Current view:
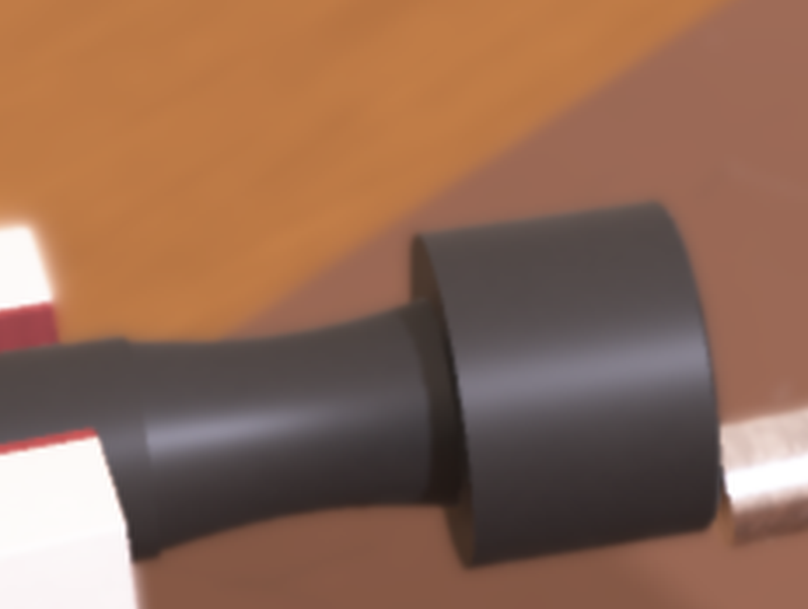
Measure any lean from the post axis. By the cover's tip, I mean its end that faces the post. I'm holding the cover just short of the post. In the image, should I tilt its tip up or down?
Up

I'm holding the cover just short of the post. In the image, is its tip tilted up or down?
Down

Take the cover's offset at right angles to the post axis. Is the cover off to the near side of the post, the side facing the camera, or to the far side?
near

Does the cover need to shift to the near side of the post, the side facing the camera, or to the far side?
far

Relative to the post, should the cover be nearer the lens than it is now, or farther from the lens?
Farther

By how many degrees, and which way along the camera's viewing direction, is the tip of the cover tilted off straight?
1.8° toward the camera

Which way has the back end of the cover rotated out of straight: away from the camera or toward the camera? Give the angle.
Away from the camera, 1.8°

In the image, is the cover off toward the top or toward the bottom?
Top

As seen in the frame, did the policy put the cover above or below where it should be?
Above

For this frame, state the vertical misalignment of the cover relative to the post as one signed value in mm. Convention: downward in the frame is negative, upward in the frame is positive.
+6.5 mm
